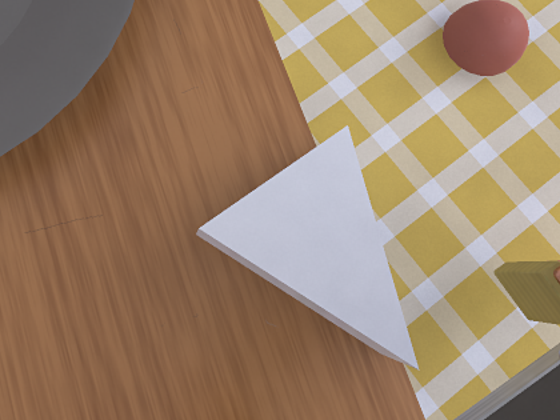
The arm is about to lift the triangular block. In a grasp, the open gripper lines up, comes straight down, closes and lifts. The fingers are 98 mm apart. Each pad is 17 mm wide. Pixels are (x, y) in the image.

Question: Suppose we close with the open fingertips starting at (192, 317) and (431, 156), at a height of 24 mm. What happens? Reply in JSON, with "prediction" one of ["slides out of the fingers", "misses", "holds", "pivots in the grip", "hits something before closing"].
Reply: {"prediction": "holds"}
